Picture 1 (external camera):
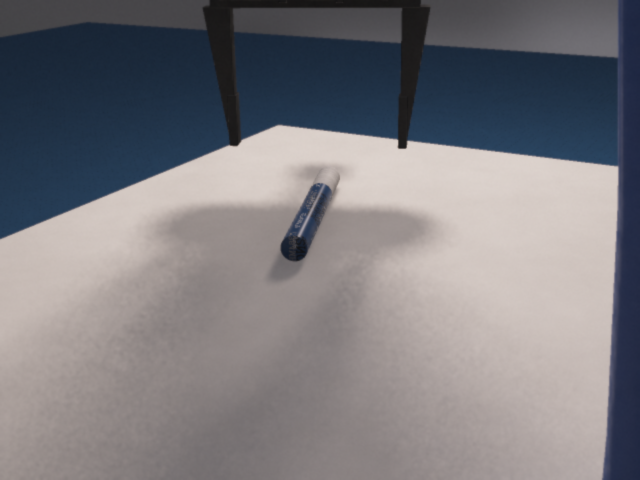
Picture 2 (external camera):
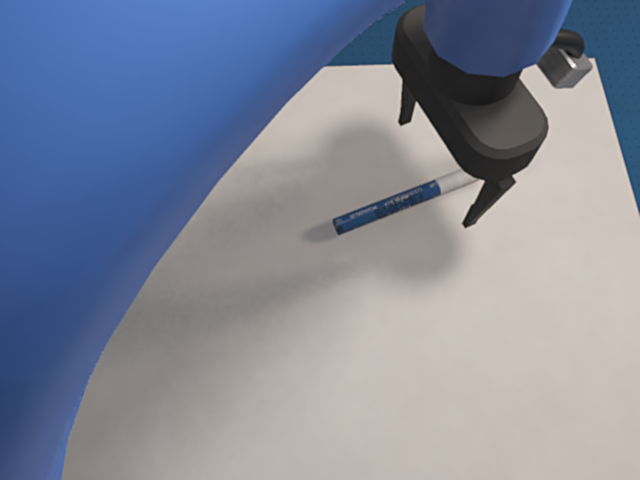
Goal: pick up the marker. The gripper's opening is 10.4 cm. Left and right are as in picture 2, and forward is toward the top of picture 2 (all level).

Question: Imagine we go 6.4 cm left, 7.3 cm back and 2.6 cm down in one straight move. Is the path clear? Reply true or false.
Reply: true
